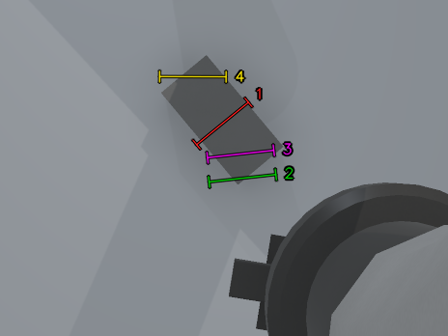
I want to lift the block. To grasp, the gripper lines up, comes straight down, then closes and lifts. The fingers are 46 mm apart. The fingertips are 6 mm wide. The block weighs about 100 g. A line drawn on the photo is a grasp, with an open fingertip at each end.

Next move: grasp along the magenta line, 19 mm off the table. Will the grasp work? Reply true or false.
false
